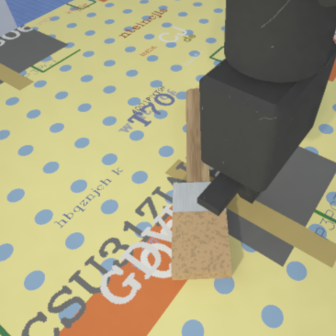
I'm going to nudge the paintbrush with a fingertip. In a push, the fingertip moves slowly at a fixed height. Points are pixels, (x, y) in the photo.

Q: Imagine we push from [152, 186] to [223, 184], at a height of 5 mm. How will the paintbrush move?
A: It slides, and turns counterclockwise by about 20° (seen from above).
